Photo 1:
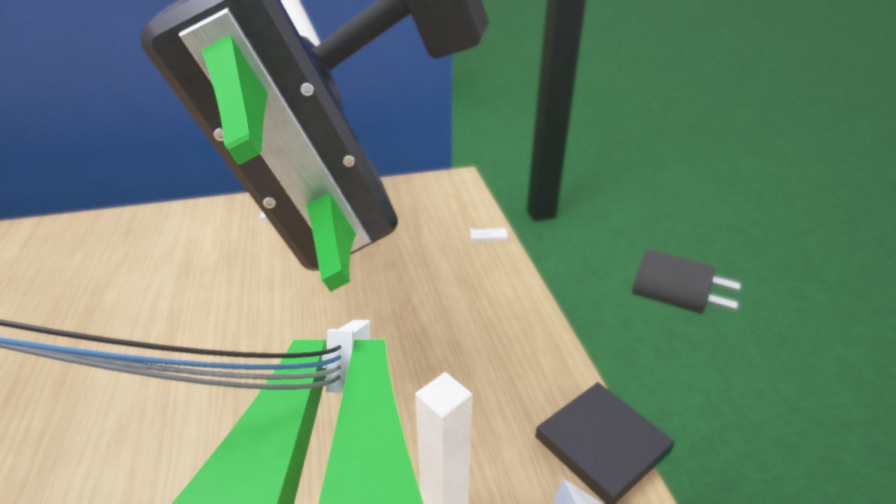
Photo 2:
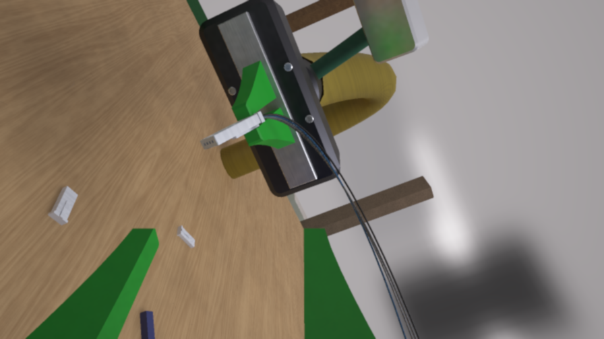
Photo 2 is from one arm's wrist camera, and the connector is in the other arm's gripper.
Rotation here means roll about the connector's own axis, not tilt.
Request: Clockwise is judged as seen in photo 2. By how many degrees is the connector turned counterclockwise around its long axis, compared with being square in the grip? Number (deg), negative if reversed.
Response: 2

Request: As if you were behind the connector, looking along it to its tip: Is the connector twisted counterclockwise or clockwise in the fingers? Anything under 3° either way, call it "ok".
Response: ok

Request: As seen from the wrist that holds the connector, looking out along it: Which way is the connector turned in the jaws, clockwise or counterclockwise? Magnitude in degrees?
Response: 2° clockwise
